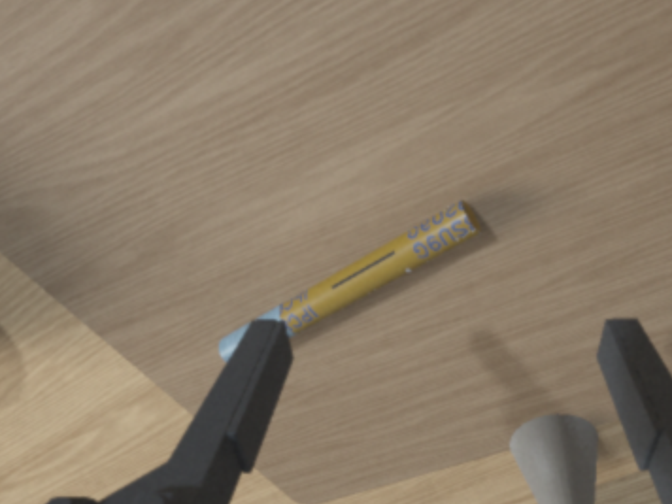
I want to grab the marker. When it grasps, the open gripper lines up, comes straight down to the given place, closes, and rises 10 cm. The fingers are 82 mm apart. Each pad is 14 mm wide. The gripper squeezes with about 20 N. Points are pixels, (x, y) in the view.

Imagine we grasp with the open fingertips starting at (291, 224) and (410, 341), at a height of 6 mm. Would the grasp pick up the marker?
Yes.
